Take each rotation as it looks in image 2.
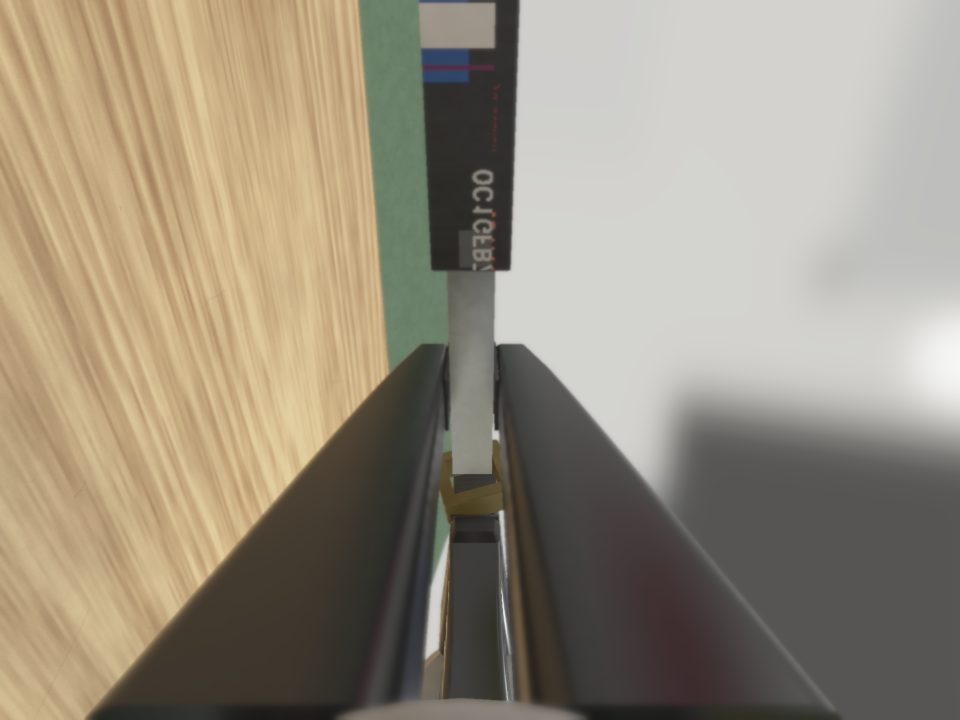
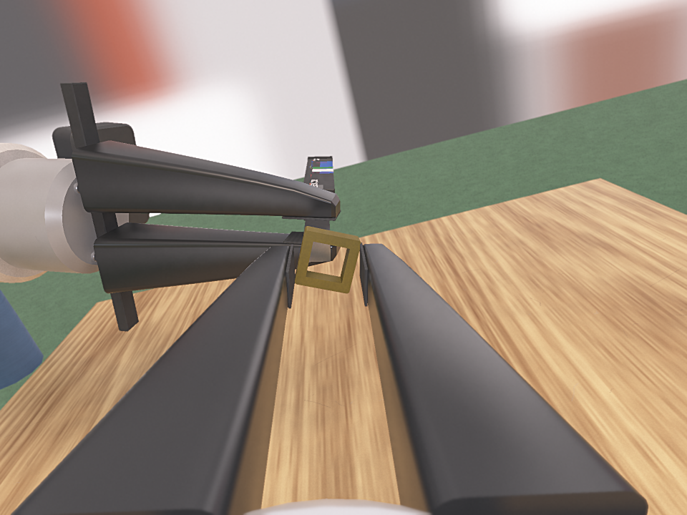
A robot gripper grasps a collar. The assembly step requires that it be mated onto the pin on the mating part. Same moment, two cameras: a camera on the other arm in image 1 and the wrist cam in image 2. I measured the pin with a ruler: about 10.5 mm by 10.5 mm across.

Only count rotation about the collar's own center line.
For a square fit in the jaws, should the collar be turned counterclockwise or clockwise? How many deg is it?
counterclockwise, 14°

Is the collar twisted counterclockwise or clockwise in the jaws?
clockwise

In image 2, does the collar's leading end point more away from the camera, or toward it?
away
